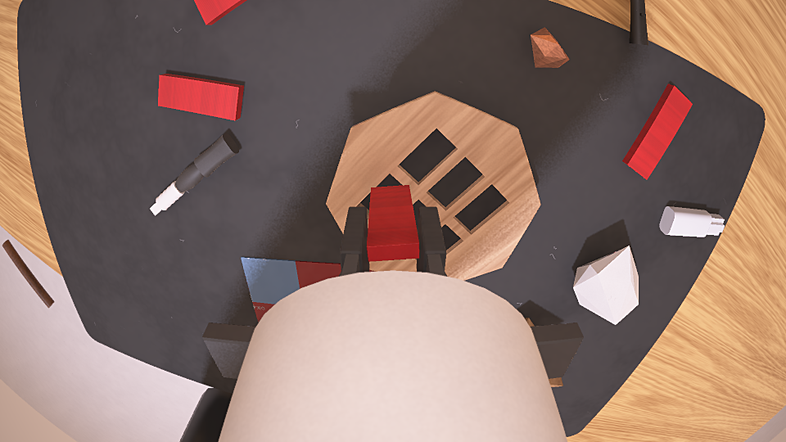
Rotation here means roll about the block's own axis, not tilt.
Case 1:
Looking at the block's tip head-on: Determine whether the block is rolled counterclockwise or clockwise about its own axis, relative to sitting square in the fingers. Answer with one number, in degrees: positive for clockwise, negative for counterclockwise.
4
